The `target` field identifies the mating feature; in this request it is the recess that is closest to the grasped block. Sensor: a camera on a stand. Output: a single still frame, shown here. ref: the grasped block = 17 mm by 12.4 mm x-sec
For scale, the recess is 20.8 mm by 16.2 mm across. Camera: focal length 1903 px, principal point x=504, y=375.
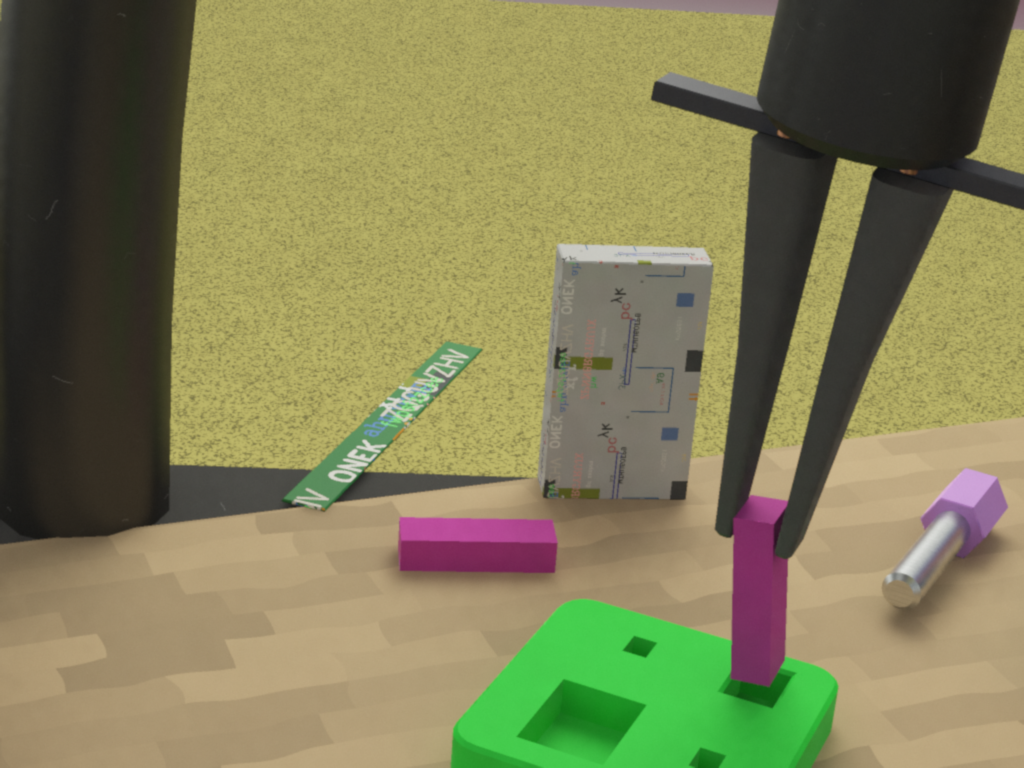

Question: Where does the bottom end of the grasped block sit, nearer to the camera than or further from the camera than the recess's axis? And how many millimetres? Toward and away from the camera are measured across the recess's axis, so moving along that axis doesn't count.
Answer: further, 2.0 mm
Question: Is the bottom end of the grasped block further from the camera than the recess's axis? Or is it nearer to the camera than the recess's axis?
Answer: further
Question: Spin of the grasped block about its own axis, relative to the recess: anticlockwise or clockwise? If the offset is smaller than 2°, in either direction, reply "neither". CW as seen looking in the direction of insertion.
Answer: neither
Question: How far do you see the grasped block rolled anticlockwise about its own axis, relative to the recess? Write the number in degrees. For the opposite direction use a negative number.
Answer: 1
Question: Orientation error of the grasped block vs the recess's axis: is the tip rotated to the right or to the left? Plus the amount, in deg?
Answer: right, 6°
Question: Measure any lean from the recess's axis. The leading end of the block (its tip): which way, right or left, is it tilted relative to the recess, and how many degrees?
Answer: Right, 6°
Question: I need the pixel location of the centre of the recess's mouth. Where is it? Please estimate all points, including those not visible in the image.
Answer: x=757, y=682
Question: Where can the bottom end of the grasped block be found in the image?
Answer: x=758, y=669
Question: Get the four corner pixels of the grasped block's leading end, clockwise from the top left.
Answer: x=747, y=652, x=785, y=660, x=769, y=686, x=730, y=678
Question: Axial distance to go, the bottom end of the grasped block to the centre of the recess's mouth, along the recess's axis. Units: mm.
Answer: 3.3 mm
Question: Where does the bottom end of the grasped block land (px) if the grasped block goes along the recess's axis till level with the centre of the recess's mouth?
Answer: x=756, y=678
